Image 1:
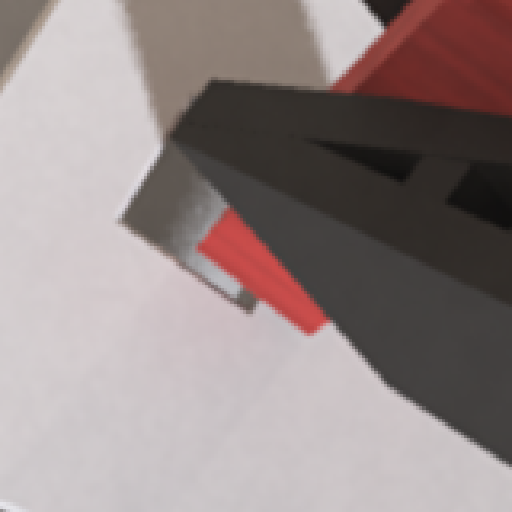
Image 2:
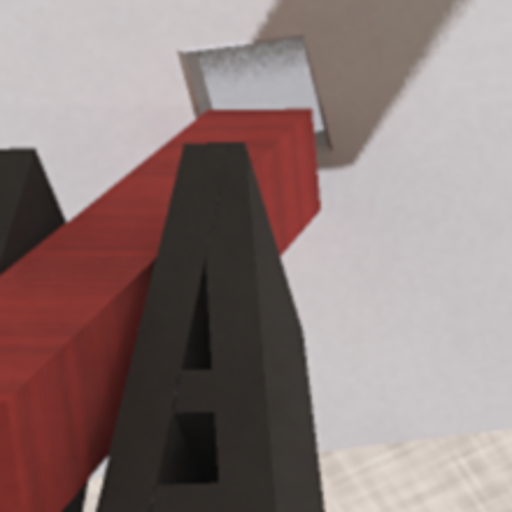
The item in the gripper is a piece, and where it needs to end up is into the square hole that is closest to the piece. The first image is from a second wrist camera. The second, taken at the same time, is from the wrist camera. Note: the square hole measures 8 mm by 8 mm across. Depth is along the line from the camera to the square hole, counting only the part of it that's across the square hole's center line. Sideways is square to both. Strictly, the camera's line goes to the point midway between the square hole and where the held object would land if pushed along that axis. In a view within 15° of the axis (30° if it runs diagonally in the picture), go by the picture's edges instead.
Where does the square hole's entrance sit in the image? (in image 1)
(222, 199)
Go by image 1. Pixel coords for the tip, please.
(289, 241)
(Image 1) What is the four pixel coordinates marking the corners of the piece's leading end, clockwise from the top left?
(274, 157), (375, 233), (305, 327), (204, 249)
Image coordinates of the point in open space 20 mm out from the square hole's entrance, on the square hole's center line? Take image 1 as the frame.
(375, 144)
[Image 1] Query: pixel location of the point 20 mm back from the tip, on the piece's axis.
(380, 163)
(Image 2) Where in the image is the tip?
(266, 158)
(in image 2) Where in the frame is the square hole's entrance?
(255, 101)
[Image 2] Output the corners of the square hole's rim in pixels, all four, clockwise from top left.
(183, 54), (300, 39), (326, 147), (212, 161)
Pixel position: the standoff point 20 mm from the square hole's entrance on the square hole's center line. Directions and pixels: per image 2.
(189, 233)
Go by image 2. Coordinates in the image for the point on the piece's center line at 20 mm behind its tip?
(175, 246)
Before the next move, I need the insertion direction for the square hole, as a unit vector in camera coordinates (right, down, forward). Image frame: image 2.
[-0.03, -0.45, 0.89]
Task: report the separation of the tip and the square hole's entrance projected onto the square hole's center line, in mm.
0.9 mm
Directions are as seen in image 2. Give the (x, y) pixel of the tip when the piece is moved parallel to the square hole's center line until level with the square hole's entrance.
(268, 153)
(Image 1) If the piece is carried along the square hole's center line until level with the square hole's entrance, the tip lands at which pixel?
(283, 243)
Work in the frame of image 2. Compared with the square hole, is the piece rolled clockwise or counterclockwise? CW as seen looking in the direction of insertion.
Clockwise
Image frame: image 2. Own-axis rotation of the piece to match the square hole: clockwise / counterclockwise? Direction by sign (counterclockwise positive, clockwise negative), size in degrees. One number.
+5.8
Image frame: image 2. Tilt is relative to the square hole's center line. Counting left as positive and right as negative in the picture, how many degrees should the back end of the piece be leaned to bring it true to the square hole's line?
-7.7°
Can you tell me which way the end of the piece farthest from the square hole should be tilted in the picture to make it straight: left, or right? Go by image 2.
Right
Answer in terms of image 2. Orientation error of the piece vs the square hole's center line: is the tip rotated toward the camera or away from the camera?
Away
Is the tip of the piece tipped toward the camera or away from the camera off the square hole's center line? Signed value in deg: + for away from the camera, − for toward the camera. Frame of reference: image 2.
+6.8
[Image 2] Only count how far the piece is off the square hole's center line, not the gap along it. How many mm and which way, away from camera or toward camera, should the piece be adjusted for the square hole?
3.2 mm toward the camera.
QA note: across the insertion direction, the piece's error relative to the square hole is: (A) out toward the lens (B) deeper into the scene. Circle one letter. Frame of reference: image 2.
B
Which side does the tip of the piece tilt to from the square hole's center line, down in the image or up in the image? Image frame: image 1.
Down
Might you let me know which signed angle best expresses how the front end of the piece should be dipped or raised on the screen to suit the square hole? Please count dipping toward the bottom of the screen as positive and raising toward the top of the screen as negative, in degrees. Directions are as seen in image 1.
-6.5°
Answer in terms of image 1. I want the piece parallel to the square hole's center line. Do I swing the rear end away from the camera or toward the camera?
Away
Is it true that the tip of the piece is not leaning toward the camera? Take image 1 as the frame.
Yes
